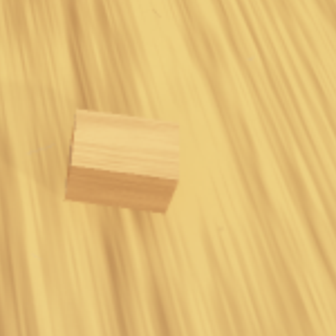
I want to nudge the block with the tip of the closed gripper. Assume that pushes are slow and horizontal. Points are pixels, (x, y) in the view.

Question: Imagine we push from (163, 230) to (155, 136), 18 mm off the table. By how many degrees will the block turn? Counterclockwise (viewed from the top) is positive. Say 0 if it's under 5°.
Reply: 61
